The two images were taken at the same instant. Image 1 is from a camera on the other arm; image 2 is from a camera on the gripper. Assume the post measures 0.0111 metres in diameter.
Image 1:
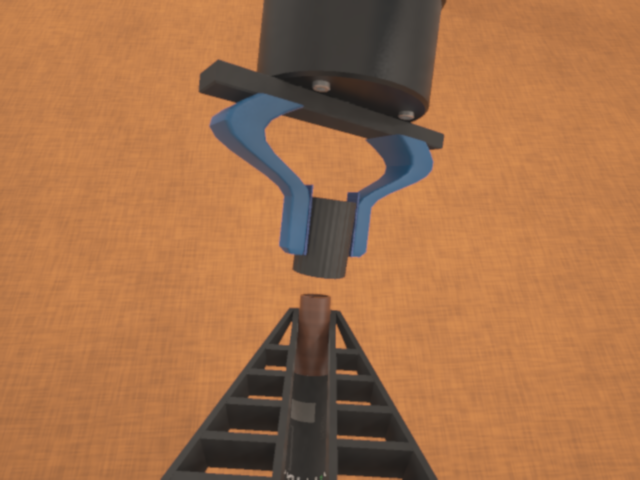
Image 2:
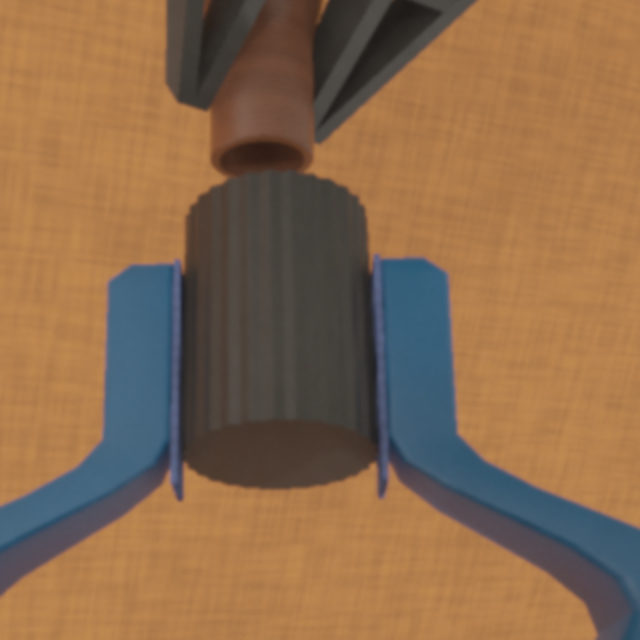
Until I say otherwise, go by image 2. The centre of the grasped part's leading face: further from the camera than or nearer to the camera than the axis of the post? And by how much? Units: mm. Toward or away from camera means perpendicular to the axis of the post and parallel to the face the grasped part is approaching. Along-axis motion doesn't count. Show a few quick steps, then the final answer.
Image 2: leading end at (276, 223), post at (262, 161)
Image 1: leading end at (318, 272), post at (315, 295)
Let g be the gap along the axis, d the offset away from image 2's camera, and s the offset to the right in image 2
s ≈ 1.4 mm
In image 2 it looks 6.2 mm out along the axis: 0.9 g + 0.44 d = 6.2
In image 1 it looks 0.6 mm across the axis (right is positive): -0.55 d - 0.84 s = 0.6
Solving: g = 8.5 mm, d = -3.2 mm
So: nearer, 3.2 mm

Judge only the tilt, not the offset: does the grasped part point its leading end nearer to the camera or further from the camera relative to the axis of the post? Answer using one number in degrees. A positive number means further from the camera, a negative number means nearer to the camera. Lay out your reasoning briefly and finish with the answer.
If it were straight, the grasped part would be seen about 67° from end-on
It's seen about 58° from end-on
Its back end leans 67 - 58 = 9° nearer to the camera, so its leading end points further from the camera
So: 9
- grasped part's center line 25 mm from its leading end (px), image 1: (329, 200)
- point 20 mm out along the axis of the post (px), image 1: (319, 238)
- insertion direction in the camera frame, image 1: [-0.06, 1.00, -0.02]
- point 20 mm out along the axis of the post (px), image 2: (264, 342)
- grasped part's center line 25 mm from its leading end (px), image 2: (279, 452)
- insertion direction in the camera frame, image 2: [0.00, -0.98, 0.21]
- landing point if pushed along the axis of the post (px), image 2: (275, 147)
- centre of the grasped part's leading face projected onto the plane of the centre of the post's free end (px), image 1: (317, 296)

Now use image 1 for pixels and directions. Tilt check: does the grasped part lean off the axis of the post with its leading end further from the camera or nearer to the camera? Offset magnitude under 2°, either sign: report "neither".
further

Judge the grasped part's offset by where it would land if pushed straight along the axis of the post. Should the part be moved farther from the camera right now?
Yes

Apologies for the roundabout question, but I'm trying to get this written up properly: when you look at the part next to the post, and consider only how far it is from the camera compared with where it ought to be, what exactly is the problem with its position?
It's too close to the camera
